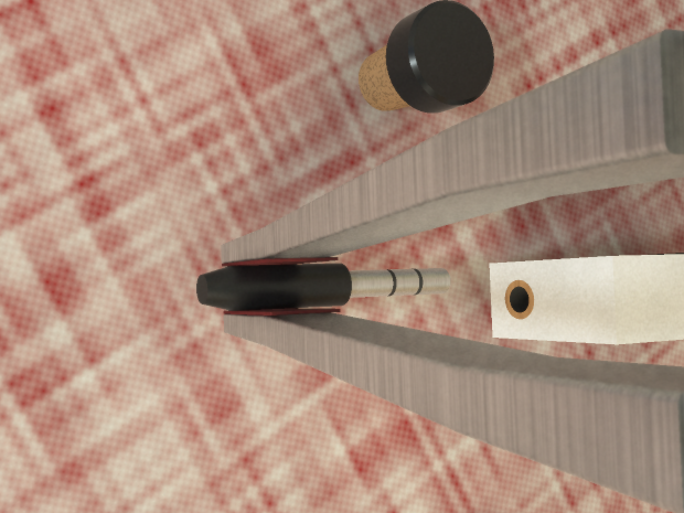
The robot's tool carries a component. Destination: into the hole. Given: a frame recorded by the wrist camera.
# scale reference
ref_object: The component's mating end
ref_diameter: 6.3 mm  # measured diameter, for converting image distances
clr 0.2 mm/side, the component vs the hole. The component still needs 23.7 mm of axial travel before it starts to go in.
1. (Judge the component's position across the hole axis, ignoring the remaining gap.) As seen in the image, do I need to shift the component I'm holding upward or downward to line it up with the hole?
downward
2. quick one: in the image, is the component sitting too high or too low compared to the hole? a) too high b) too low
a
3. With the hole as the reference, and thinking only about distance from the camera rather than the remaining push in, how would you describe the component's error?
Closer to the camera than the target
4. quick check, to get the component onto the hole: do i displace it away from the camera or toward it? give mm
away from the camera, 1 mm
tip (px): (444, 280)
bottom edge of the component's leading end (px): (445, 289)
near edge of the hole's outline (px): (529, 299)
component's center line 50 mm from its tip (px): (263, 287)
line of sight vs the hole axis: 47°
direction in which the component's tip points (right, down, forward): [0.93, -0.02, 0.37]
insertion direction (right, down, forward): [0.93, -0.02, 0.37]
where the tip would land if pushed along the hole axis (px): (520, 278)
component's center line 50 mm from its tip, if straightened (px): (263, 287)
